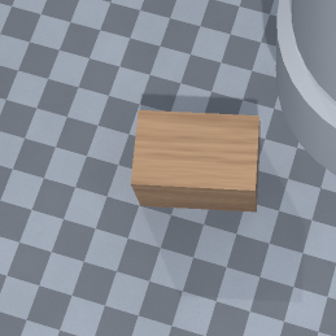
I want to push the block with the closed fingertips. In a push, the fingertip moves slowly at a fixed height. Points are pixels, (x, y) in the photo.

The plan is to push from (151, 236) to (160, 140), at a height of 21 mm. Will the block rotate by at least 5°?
Yes

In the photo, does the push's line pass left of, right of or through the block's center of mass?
Left of it

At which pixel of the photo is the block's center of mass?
(198, 162)

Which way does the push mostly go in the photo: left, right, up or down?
up
